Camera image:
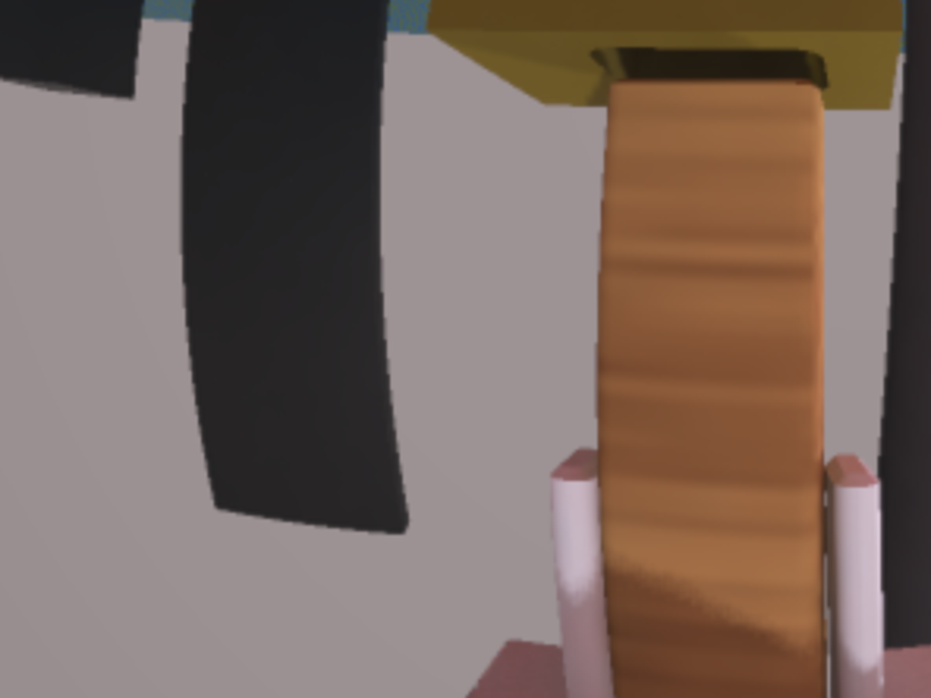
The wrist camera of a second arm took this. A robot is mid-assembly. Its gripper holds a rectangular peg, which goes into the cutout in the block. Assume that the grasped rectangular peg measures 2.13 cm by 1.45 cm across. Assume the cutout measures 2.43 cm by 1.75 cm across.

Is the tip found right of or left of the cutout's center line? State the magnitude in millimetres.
1.0 mm right
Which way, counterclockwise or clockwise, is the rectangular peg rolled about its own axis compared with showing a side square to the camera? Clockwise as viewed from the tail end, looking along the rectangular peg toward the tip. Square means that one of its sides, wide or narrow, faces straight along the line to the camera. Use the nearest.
Counterclockwise
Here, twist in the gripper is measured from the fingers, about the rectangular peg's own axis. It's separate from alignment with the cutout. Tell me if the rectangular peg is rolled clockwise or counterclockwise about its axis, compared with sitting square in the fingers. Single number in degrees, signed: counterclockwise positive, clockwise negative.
9
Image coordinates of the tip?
(721, 94)
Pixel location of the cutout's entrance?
(713, 72)
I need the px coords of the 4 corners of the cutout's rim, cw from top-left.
(579, 47), (822, 48), (830, 93), (629, 90)
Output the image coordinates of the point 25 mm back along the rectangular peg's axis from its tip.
(715, 334)
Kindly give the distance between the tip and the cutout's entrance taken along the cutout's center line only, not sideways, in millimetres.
2.5
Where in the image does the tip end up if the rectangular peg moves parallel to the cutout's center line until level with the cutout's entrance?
(722, 72)
